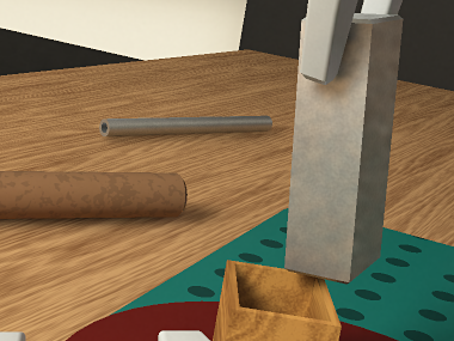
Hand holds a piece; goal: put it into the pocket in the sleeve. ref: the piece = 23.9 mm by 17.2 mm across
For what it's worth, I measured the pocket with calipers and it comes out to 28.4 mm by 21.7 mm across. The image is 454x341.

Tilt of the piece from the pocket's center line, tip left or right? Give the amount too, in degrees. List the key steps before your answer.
Tip at (332, 265)
50 mm back along its center line: (348, 77)
If it were straight, that would be at (372, 80)
The difference has a component of 24.3 px left
At about 4.15 px/mm, that's 24.3 / 4.15 = 5.9 mm
Its rear end leans asin(5.9 / 50) = 7° that way, so its tip points right
Final answer: right, 7°
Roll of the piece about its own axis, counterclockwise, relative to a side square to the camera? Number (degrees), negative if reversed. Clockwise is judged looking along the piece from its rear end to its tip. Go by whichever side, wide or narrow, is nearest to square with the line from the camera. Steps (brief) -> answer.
Across its tip, its midline runs from (305, 260) to (361, 272)
Square to the camera, that would run from (303, 262) to (363, 269)
So it's rolled about 19° clockwise
Final answer: -19
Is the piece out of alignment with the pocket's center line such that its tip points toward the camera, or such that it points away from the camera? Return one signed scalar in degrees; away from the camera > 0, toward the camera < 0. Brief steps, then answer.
If it were straight, the piece would be seen about 71° from end-on
It's seen about 71° from end-on
Its rear end leans 71 - 71 = 0°
Final answer: 0
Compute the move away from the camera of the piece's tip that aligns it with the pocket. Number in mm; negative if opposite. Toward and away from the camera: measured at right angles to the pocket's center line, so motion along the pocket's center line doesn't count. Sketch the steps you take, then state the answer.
Tip at (332, 265), pocket at (280, 290)
Gap along the axis ≈ 3.7 mm
Pushed straight in, it lands at (330, 278)
Its miss has a component of 22.7 px away from the camera
Scale that way ≈ 1.37 px/mm
Offset = 22.7 / 1.37 = 16.6 mm
Final answer: -16.6
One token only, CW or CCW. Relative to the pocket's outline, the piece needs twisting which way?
CCW
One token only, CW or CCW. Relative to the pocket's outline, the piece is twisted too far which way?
CW
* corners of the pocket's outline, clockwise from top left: (234, 263), (316, 276), (331, 321), (239, 306)
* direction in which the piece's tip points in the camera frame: [-0.01, 0.97, 0.24]
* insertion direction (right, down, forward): [-0.12, 0.95, 0.28]
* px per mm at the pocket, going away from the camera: 1.5
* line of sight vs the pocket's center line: 69°
